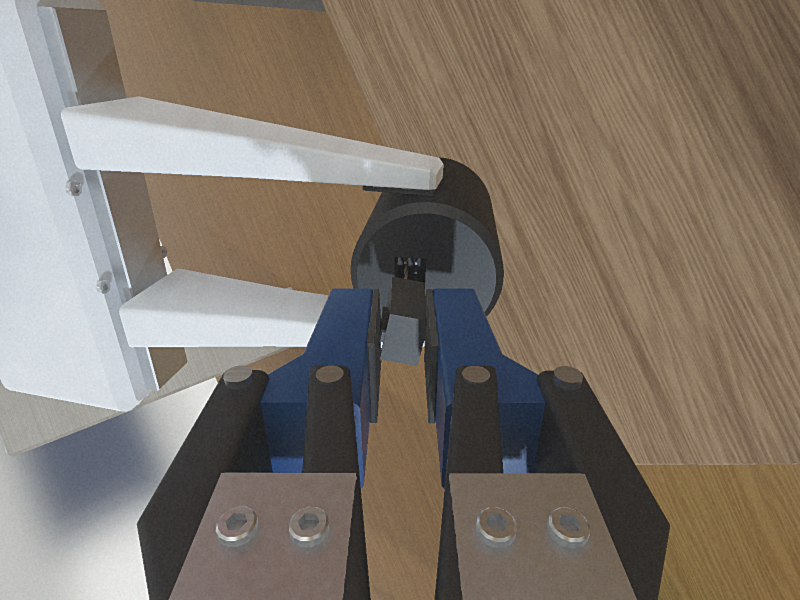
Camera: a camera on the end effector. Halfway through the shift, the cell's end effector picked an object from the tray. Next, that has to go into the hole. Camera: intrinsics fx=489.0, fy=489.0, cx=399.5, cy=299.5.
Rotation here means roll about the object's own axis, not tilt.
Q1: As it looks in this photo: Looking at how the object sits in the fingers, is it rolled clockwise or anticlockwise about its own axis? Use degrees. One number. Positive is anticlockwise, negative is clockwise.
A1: -12
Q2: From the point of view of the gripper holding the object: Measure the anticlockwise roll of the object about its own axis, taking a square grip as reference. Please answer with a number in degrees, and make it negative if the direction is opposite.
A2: -12
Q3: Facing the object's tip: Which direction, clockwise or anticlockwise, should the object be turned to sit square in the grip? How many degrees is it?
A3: Clockwise, 12°
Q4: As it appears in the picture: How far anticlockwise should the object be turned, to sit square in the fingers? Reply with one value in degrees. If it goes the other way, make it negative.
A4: 12
